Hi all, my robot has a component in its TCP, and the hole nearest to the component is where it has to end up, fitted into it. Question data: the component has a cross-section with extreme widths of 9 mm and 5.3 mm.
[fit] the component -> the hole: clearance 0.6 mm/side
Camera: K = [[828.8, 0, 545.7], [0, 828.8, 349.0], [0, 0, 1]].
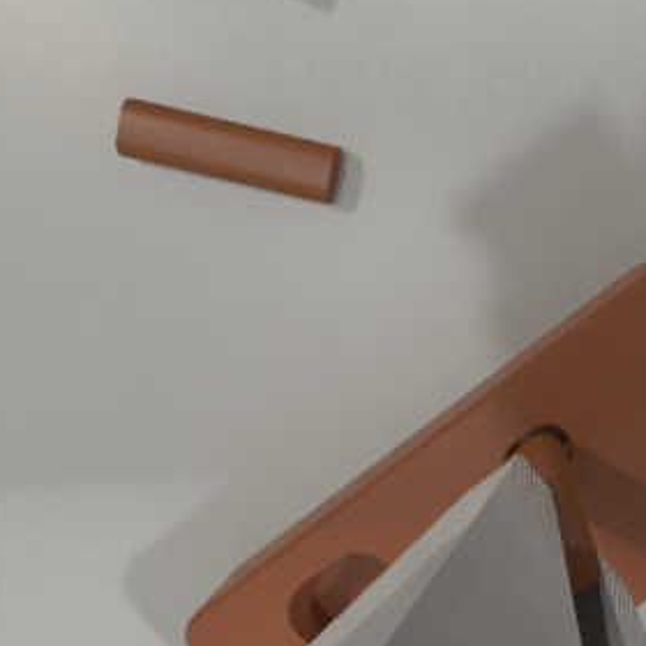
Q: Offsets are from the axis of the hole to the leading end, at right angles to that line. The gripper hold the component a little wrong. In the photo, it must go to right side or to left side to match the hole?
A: Right side
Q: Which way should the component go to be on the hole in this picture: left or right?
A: right
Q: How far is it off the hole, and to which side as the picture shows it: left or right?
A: 0.7 mm to the left
